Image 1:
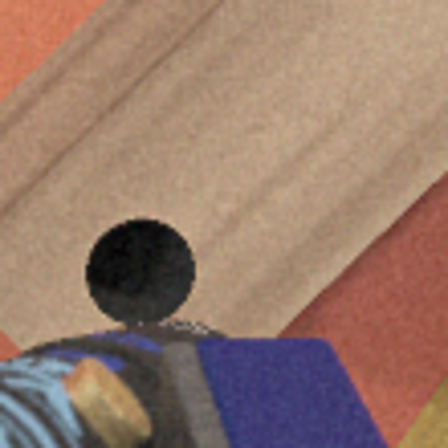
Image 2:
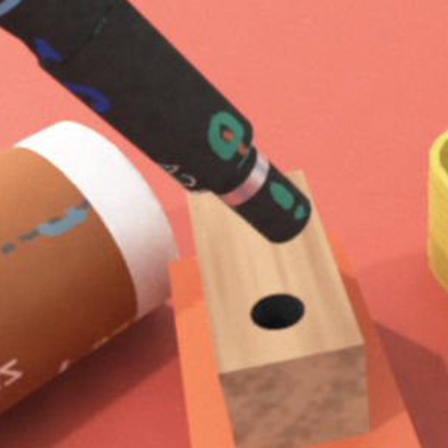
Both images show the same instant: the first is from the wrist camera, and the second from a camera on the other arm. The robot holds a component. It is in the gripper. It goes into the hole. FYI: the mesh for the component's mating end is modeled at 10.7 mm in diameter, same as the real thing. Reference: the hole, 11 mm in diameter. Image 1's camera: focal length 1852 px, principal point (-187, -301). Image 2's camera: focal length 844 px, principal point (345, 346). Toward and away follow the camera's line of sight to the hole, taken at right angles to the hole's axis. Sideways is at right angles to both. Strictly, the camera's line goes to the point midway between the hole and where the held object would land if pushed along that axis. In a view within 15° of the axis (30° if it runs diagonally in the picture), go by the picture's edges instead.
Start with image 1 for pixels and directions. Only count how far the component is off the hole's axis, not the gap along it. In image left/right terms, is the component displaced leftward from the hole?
No
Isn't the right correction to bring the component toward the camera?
Yes
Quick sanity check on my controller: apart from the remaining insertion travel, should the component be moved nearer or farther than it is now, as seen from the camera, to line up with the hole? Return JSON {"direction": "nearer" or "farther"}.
{"direction": "nearer"}
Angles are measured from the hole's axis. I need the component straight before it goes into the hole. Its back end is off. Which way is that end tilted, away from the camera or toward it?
Toward the camera.
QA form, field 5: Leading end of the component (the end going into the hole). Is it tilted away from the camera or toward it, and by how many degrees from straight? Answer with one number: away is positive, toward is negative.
30°
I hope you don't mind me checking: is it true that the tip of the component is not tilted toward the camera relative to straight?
Yes
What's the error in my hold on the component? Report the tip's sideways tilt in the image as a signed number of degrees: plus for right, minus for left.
12°
